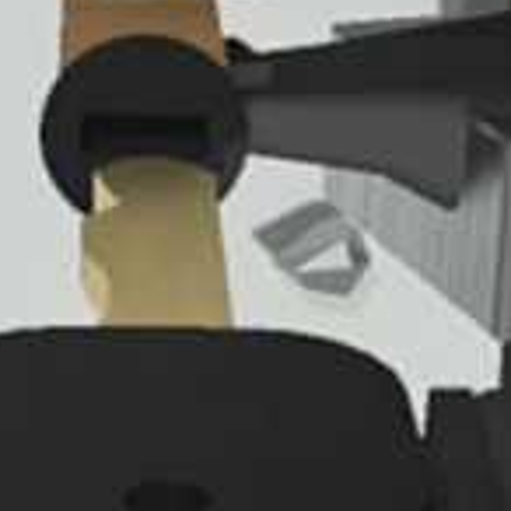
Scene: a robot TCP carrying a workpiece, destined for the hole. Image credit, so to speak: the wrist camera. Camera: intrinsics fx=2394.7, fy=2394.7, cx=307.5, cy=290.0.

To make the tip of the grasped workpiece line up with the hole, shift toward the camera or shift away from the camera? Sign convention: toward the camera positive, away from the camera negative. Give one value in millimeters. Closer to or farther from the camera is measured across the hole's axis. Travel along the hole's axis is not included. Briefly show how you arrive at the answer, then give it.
Tip at (146, 177), hole at (144, 135)
Gap along the axis ≈ 8.4 mm
Pushed straight in, it lands at (144, 135)
Its miss has a component of 0.4 px away from the camera
Scale that way ≈ 13.93 px/mm
Offset = 0.4 / 13.93 = 0.0 mm
Answer: 0.0

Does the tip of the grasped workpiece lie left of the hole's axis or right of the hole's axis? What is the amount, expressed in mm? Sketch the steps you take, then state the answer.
Tip at (146, 177), hole at (144, 135)
Gap along the axis ≈ 8.4 mm
Pushed straight in, it lands at (144, 135)
Its miss has a component of 0.3 px left
Scale that way ≈ 14.7 px/mm
Offset = 0.3 / 14.7 = 0.0 mm
Answer: 0.0 mm

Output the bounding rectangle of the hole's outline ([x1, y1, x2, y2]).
[80, 113, 209, 157]

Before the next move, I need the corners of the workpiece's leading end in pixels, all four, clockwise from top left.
(127, 156), (166, 157), (165, 197), (126, 197)

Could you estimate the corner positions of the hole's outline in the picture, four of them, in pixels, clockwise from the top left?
(80, 113), (209, 115), (207, 157), (80, 155)

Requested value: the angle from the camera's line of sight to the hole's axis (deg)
19°

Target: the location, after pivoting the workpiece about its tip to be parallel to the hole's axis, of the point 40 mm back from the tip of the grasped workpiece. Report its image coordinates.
(162, 448)

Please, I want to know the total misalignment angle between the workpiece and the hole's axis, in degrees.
0°
